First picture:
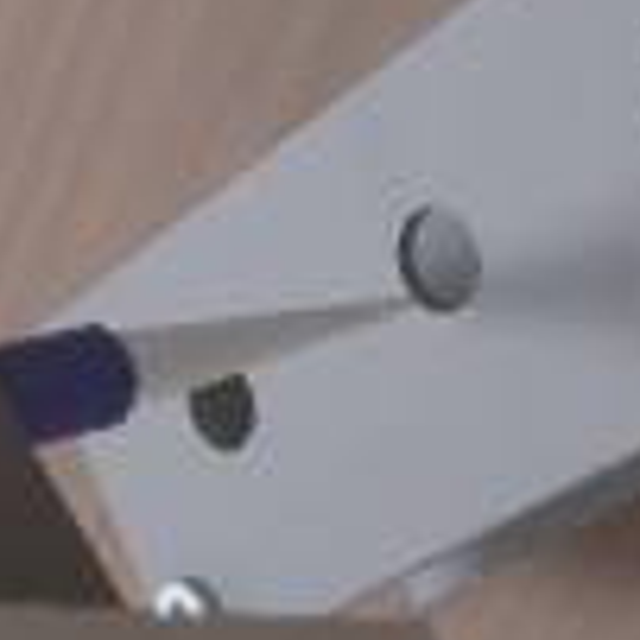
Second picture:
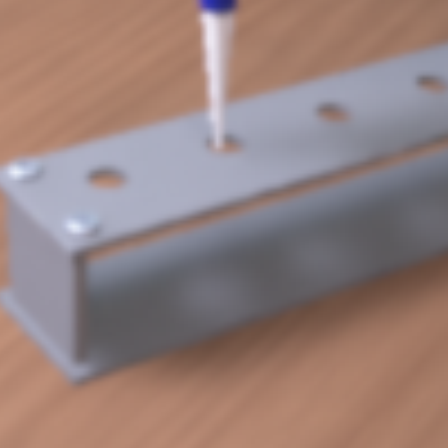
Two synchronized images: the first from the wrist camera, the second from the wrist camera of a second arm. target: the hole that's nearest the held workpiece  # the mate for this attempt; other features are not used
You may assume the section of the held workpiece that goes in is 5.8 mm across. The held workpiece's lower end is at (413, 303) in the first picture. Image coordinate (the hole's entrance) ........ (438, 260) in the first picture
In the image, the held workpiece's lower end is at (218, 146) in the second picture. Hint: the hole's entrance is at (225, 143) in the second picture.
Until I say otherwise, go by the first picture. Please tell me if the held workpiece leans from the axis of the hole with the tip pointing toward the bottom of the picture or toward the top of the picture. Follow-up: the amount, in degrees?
1° down
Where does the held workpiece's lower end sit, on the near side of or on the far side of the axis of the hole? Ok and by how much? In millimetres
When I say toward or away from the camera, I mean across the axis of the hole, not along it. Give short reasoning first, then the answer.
The first picture: tip at (413, 303), hole at (438, 260)
The second picture: tip at (218, 146), hole at (225, 143)
Let g be the gap along the axis, d the offset away from the first picture's camera, and s the offset downward in the first picture
s ≈ 2.6 mm
In the first picture it looks 2.6 mm out along the axis: 0.68 g + 0.73 d - 0.01 s = 2.6
In the second picture it looks -0.6 mm out along the axis: 0.88 g - 0.17 d - 0.44 s = -0.6
Solving: g = 1.1 mm, d = 2.6 mm
Answer: 2.6 mm to the far side
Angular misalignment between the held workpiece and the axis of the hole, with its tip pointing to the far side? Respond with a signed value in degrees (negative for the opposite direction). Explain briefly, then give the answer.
If it were straight, the held workpiece would be seen about 44° from end-on
It's seen about 45° from end-on
Its rear end leans 45 - 44 = 1° to the far side, so its tip points to the near side
Answer: -1
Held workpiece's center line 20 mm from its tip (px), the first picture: (214, 349)
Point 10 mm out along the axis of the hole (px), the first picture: (345, 284)
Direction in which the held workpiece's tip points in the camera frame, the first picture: [0.81, -0.20, 0.55]
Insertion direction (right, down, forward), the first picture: [0.79, -0.22, 0.57]
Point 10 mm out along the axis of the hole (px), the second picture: (227, 100)
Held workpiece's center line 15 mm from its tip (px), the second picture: (218, 79)
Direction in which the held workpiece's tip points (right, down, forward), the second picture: [0.02, 0.84, 0.54]
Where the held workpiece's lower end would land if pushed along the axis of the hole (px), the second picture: (218, 151)
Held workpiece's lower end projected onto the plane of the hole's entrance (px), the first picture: (423, 300)
